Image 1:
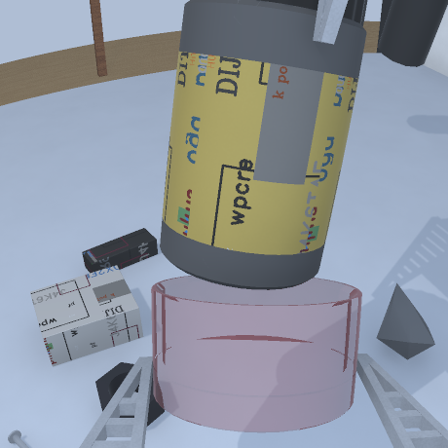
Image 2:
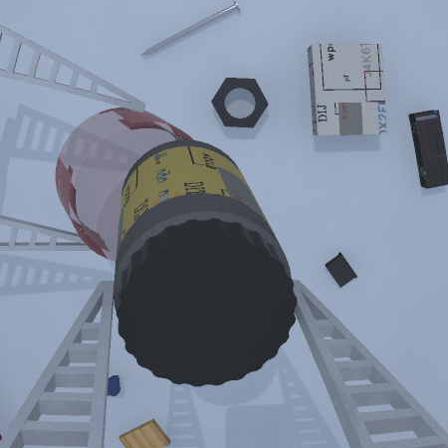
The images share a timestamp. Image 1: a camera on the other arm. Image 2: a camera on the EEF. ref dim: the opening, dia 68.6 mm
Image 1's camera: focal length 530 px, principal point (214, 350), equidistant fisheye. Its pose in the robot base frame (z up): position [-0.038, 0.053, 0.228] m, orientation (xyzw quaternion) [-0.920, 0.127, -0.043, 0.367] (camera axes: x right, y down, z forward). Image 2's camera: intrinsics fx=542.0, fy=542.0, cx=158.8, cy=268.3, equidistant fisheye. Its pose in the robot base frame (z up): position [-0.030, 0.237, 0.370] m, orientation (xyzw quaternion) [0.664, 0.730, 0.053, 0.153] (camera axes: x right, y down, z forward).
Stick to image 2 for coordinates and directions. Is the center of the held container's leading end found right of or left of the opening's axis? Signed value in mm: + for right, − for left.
18
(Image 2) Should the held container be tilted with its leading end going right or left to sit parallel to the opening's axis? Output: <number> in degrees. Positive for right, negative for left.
-18
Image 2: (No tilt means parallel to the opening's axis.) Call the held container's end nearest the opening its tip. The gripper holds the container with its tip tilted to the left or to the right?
The tip is tilted to the right.
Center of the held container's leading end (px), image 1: (239, 256)
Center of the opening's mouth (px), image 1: (256, 286)
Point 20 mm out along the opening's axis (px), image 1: (258, 230)
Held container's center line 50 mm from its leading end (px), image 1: (259, 129)
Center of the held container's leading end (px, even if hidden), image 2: (184, 199)
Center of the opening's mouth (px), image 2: (143, 195)
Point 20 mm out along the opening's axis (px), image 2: (157, 209)
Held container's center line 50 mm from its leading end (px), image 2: (193, 242)
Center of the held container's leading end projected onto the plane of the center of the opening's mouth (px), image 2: (177, 193)
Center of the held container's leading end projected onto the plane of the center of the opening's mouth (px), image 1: (239, 279)
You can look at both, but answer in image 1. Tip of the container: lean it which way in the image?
Right
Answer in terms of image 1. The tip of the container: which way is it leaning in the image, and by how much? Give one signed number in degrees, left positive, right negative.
8°
